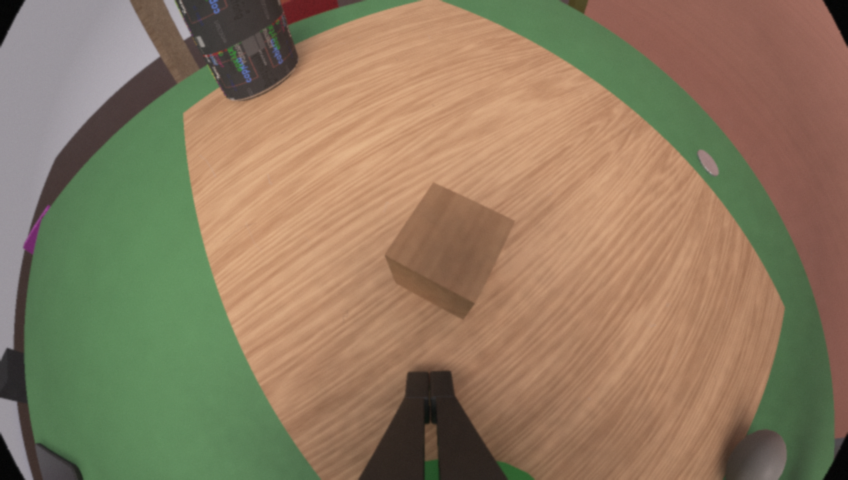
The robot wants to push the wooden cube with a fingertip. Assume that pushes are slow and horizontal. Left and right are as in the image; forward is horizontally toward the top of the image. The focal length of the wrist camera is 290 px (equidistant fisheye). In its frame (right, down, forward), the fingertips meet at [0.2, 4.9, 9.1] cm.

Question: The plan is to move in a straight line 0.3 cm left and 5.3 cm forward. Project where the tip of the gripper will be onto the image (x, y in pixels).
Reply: [421, 243]

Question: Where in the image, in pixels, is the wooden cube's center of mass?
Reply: [449, 255]

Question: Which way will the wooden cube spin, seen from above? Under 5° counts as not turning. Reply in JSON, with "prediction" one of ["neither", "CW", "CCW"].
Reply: {"prediction": "CW"}
